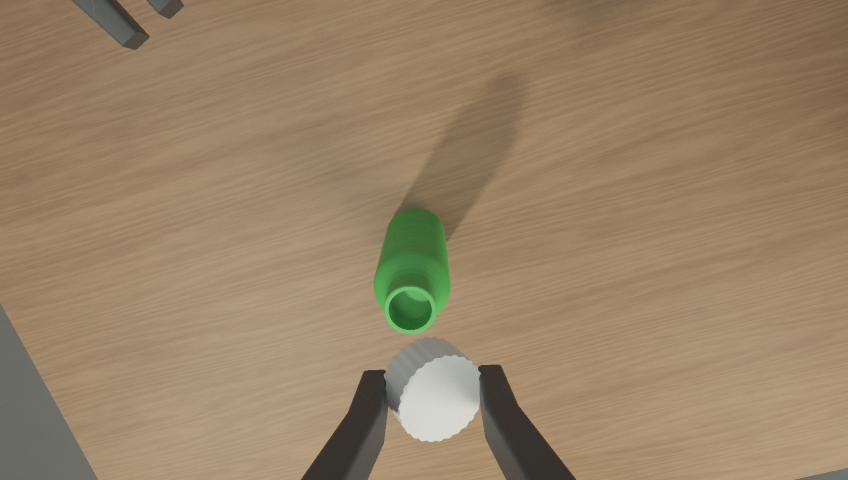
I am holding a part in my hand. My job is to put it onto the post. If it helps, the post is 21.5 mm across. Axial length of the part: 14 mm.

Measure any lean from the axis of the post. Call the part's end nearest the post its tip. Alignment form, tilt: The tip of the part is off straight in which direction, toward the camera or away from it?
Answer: The tip is off straight by 3° away from the camera.
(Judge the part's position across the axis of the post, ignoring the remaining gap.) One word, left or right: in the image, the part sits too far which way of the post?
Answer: right
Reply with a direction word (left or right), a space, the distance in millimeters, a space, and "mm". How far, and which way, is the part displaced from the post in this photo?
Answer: right 5.9 mm
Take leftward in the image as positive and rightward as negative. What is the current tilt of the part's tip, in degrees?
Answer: 25°
